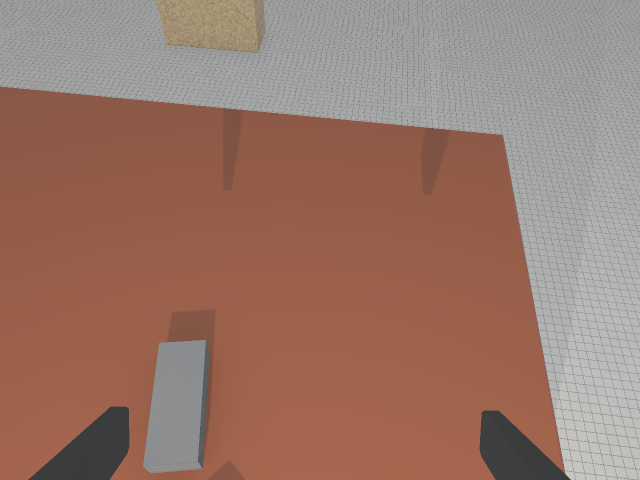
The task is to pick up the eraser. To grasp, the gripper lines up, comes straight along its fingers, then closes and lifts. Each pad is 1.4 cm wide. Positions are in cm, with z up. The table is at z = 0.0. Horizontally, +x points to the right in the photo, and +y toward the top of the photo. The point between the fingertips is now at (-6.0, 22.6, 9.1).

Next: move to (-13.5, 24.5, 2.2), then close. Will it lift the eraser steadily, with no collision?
No.

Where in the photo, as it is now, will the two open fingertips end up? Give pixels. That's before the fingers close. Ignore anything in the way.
(9, 432) and (254, 434)
